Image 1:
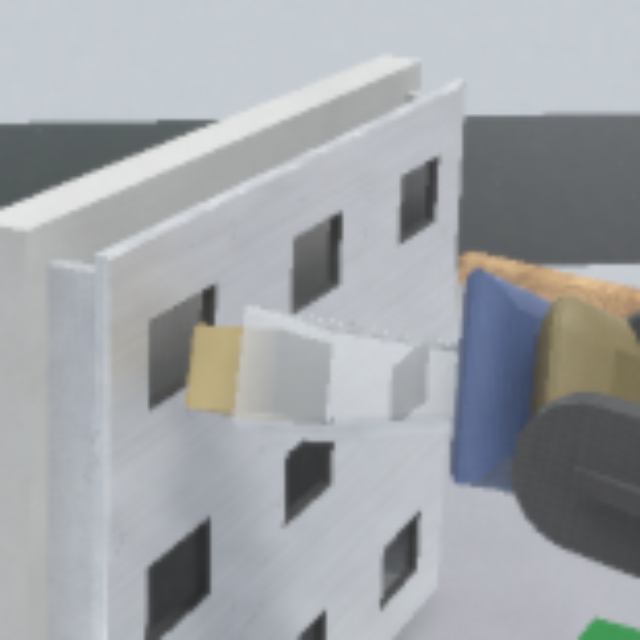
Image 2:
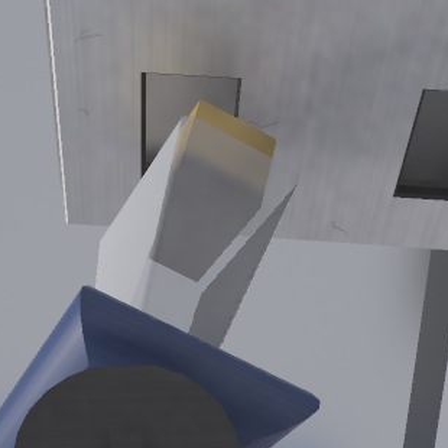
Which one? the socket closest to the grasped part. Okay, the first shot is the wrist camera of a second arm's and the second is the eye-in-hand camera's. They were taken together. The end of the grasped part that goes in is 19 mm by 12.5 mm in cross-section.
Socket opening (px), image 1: [183, 345]
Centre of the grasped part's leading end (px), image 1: [217, 372]
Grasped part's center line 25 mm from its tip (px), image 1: [365, 381]
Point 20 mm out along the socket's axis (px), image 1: [299, 368]
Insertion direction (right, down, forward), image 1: [-0.92, -0.13, 0.36]
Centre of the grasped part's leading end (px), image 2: [209, 158]
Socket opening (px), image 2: [188, 132]
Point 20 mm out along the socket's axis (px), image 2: [178, 225]
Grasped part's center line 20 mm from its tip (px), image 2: [181, 254]
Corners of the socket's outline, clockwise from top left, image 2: [144, 75], [237, 81], [228, 183], [144, 178]
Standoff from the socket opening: 6.0 mm
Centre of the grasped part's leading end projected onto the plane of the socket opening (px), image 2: [211, 132]
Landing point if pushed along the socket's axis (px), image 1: [183, 365]
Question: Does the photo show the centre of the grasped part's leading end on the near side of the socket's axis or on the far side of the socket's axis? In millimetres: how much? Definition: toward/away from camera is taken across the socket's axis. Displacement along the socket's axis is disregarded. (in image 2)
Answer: 0.4 mm to the near side
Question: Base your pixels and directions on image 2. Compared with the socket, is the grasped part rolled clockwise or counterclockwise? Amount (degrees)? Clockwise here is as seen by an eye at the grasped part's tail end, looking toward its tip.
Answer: 25° clockwise
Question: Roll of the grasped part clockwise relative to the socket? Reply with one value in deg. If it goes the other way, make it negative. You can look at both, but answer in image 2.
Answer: 25
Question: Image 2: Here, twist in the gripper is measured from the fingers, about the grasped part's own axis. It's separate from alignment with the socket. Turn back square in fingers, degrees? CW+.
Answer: -25°
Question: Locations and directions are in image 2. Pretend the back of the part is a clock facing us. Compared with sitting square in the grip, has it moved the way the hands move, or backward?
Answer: It has moved the way the hands move, 25°.
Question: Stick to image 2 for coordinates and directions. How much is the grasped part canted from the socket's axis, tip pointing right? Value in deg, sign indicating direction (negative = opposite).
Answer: 8
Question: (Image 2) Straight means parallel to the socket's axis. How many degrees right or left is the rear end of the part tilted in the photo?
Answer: 8° left.
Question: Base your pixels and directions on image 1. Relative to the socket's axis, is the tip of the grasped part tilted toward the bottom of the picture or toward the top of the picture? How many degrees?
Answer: 7° down
